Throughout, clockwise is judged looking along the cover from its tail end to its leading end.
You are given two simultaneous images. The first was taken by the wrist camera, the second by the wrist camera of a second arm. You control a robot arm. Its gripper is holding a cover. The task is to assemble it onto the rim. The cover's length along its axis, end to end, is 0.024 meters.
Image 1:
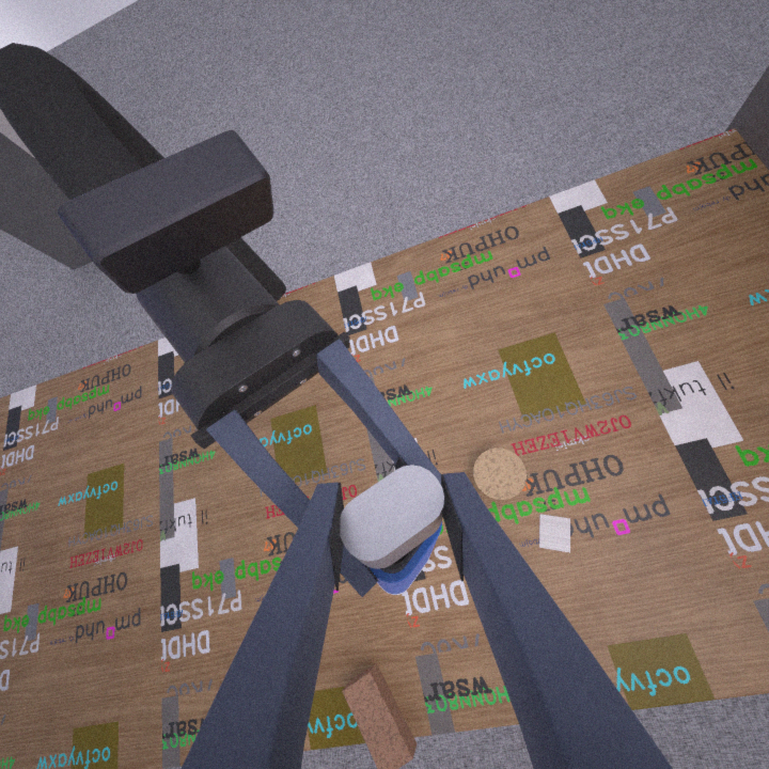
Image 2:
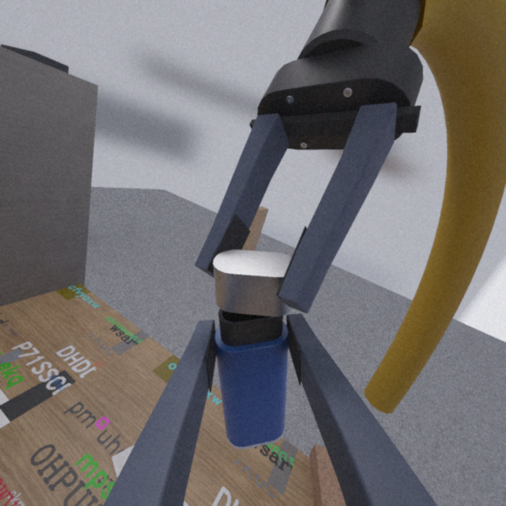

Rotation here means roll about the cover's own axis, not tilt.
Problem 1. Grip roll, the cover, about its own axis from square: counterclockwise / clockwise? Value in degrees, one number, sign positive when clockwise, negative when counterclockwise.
-29
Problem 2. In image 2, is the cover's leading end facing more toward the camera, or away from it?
away
